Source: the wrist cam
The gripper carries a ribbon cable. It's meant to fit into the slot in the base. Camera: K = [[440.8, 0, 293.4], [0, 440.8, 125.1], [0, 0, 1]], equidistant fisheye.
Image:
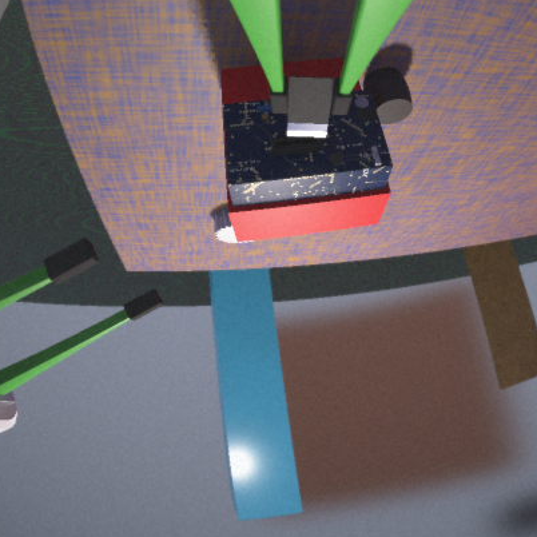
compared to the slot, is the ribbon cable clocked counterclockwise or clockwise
clockwise
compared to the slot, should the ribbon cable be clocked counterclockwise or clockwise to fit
counterclockwise
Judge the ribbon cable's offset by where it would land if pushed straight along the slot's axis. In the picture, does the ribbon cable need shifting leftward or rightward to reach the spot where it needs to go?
It needs shifting leftward.
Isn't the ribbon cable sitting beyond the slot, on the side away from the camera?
No
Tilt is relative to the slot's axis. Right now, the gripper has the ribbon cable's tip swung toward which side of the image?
Left
